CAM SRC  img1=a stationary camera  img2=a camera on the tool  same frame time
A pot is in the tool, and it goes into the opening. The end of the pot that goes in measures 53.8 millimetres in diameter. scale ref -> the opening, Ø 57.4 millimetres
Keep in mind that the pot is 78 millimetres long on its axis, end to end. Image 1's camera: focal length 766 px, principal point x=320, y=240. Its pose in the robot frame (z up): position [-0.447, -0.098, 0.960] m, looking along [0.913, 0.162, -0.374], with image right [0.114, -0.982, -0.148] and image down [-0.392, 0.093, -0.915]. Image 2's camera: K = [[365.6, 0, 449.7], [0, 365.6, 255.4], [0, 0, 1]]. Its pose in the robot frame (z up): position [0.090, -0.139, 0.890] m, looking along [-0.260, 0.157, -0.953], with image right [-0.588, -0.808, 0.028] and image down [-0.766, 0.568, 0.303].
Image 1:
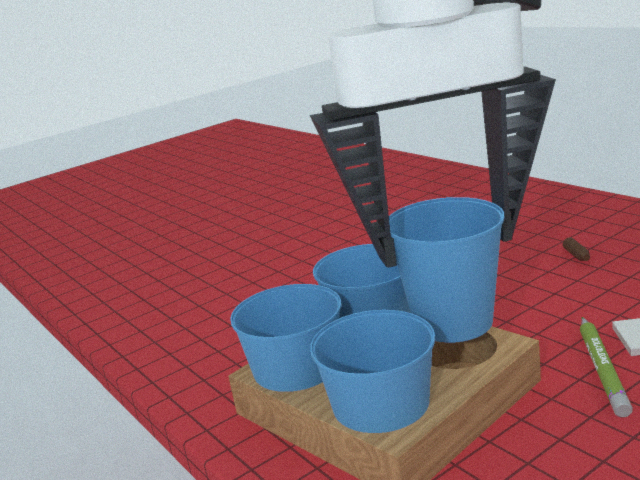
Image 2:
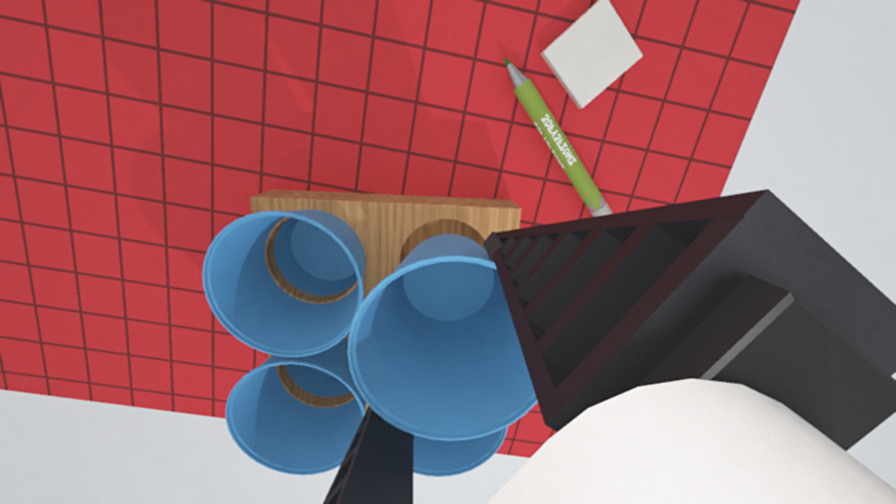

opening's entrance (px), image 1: x=455, y=346
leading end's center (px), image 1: x=453, y=322
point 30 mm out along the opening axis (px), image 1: x=452, y=309
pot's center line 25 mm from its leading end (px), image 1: x=450, y=290
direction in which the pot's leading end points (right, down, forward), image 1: [0.15, 0.92, 0.37]
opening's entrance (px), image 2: x=445, y=264
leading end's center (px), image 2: x=448, y=279
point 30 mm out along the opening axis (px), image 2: x=446, y=281
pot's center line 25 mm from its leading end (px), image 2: x=449, y=297
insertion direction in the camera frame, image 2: [-0.03, -0.30, 0.95]
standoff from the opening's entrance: 21.1 mm
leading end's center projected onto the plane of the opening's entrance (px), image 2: x=447, y=267
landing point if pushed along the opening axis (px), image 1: x=455, y=348

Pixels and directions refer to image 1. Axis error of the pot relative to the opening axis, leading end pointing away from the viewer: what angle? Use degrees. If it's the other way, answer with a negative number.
0

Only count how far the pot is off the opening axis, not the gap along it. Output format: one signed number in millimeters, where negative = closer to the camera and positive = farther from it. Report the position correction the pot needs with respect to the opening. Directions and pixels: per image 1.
2.7

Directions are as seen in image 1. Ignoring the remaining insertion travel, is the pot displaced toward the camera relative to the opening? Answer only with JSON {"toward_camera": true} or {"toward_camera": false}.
{"toward_camera": true}
